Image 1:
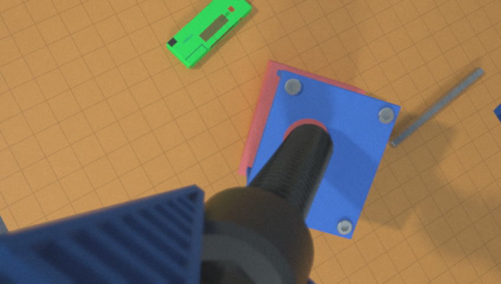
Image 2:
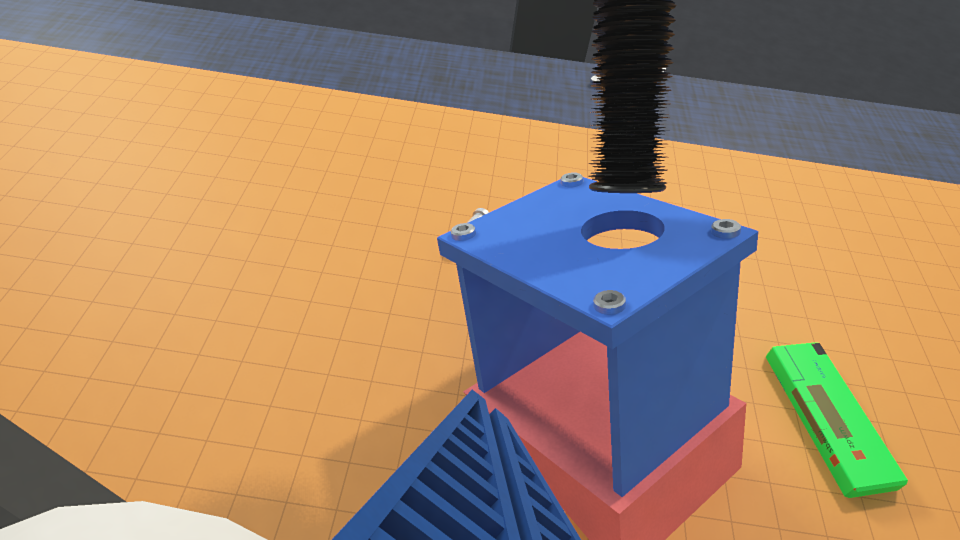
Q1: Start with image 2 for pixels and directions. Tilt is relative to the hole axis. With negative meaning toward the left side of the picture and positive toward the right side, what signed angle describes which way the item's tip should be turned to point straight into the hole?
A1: +3°

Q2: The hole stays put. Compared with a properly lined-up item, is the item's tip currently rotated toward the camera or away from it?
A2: The tip is rotated 19° toward the camera.

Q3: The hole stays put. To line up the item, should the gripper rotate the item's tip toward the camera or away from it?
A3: Rotate the tip 19° away from the camera.

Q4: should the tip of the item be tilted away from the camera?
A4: yes

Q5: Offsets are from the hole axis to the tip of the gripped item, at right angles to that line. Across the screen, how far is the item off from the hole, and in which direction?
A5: 1 mm to the right

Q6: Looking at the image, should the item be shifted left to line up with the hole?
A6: Yes
